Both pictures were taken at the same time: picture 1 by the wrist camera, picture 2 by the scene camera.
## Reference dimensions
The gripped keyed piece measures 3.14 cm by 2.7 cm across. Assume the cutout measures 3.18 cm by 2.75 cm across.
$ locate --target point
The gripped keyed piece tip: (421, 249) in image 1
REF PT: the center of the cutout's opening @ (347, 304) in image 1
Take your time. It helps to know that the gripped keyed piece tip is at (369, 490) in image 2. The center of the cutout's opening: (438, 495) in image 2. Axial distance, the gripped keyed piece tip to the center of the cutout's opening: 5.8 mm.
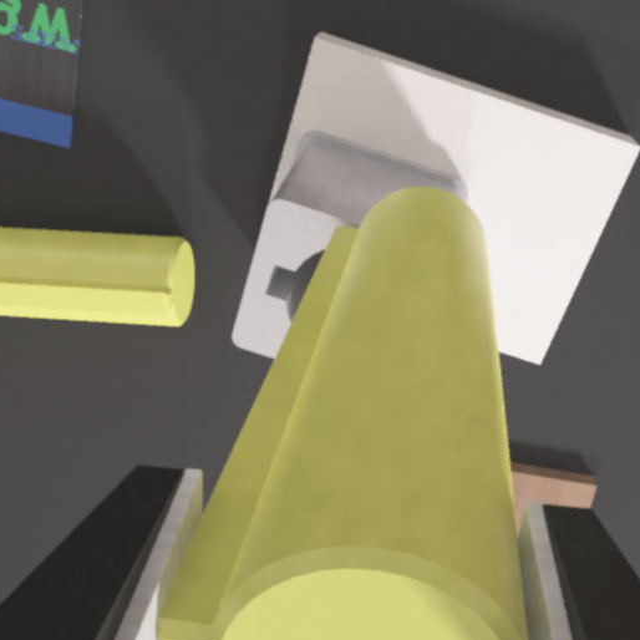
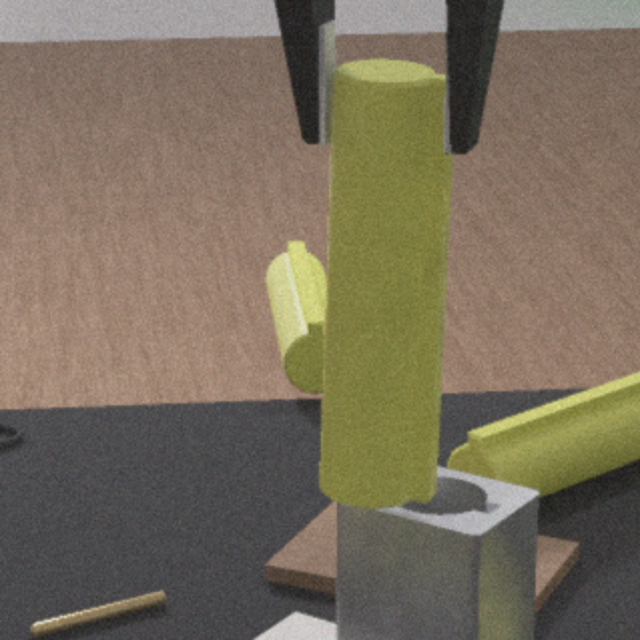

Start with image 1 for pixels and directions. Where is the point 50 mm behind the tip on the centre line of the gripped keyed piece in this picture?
(408, 349)
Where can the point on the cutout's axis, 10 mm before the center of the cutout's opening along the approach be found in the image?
(343, 322)
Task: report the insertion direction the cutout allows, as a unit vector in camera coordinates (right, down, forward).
[0.09, -0.42, 0.90]
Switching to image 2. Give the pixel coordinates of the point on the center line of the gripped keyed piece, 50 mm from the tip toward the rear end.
(376, 317)
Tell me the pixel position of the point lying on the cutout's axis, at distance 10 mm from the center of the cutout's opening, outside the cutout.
(438, 461)
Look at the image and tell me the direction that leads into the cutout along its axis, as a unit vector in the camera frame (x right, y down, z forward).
[0.01, 0.96, 0.28]
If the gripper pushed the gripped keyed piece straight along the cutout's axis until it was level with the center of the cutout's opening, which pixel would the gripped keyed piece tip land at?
(369, 509)
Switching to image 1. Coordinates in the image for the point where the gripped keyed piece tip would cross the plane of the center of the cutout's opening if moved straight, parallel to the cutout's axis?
(421, 240)
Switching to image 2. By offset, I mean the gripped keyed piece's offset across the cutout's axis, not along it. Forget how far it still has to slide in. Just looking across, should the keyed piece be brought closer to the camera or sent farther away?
farther away
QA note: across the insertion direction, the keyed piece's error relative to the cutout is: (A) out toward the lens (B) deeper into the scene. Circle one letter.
A
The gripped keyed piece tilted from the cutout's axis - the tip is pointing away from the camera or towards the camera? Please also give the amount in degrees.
away, 1°
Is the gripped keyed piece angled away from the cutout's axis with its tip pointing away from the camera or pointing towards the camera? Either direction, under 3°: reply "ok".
ok
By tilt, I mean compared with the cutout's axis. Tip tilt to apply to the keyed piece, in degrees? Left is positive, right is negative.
-2°
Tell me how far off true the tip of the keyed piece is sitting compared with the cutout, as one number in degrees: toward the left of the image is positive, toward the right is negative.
2°
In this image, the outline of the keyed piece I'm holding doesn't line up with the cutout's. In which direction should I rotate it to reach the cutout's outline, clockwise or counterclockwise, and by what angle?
Clockwise, 13°.
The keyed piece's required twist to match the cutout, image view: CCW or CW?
CW
